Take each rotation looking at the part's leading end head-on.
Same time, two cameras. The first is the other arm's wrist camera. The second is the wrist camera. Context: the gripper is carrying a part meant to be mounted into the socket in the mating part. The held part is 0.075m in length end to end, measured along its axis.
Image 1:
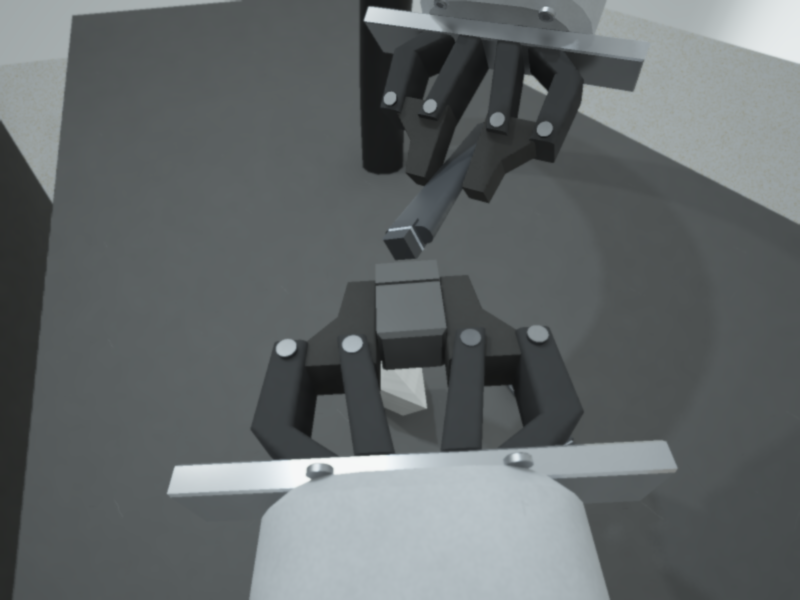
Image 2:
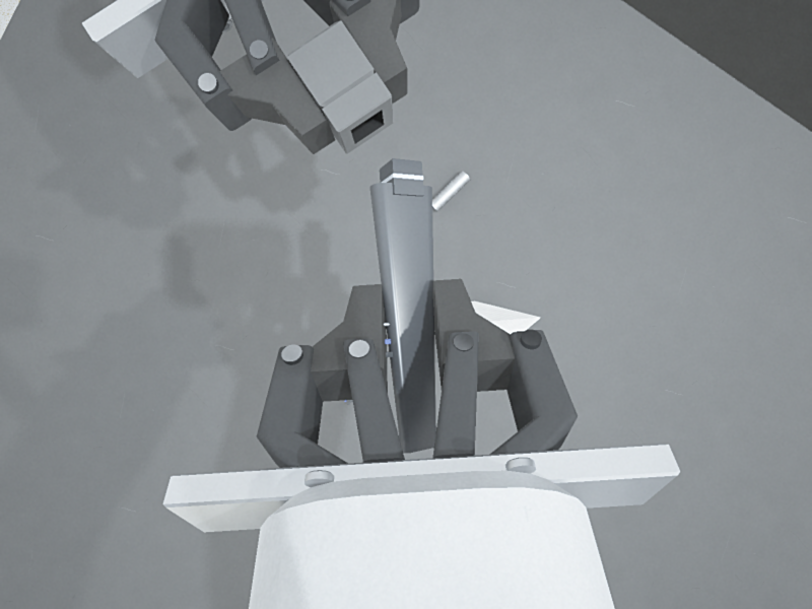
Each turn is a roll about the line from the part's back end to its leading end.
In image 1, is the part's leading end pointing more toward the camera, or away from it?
Toward
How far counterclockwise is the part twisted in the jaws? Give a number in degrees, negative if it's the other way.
+27
